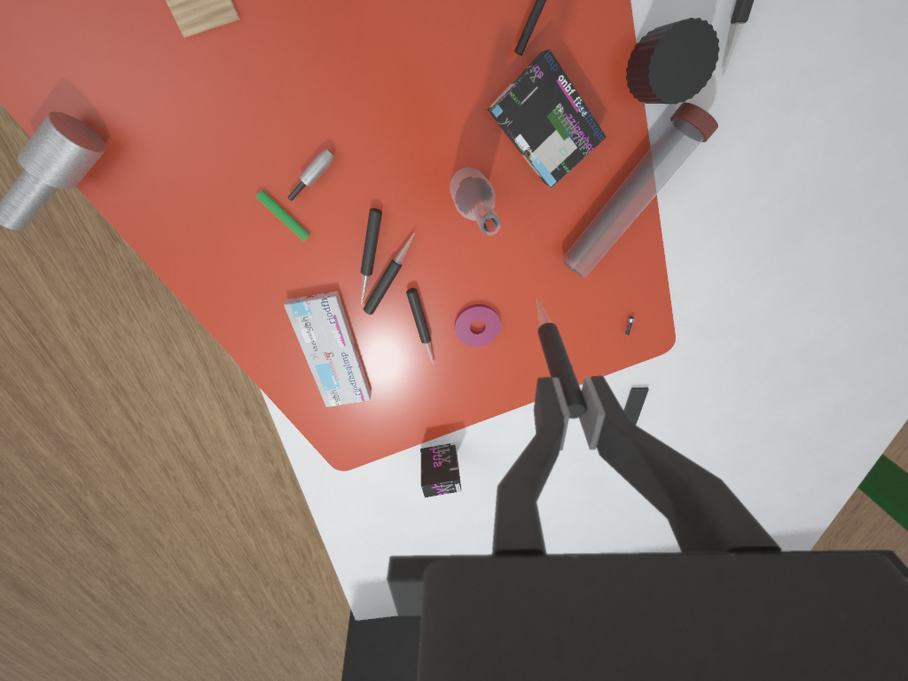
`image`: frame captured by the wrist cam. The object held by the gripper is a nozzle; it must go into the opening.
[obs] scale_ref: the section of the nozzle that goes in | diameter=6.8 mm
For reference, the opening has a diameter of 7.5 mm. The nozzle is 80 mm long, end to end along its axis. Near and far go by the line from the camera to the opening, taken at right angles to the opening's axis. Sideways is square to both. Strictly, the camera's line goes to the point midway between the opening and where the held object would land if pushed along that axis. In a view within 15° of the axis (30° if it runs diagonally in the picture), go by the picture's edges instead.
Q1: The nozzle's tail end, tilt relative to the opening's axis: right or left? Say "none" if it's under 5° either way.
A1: Left
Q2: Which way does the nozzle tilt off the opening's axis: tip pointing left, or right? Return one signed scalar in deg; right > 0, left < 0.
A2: 7
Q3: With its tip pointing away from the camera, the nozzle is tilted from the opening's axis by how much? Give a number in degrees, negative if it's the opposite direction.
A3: -1
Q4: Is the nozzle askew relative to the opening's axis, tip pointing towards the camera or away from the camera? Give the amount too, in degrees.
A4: Towards, 1°
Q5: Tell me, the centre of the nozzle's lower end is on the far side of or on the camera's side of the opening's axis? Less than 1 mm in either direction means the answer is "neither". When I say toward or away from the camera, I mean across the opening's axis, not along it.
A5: Far side
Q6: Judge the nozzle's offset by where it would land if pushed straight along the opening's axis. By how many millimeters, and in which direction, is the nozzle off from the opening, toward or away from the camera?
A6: 41.5 mm away from the camera
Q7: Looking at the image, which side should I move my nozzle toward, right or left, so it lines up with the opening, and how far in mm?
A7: Left, 0.9 mm
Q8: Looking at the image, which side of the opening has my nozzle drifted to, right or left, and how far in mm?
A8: Right, 0.9 mm
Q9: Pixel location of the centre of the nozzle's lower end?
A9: (537, 300)
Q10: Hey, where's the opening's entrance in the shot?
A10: (490, 225)
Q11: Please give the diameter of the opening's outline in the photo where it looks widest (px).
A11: 15 px
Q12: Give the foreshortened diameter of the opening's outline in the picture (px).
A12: 13 px
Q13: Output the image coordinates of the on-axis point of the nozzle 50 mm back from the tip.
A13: (557, 359)
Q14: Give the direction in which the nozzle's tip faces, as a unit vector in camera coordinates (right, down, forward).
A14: [0.01, -0.59, 0.81]
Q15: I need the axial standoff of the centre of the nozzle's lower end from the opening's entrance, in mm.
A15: 21.5 mm
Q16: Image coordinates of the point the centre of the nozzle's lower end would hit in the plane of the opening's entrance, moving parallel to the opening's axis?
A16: (527, 284)
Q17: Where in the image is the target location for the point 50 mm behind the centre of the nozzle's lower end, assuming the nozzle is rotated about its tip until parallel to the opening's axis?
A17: (568, 351)
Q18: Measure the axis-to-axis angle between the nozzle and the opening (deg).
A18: 7°
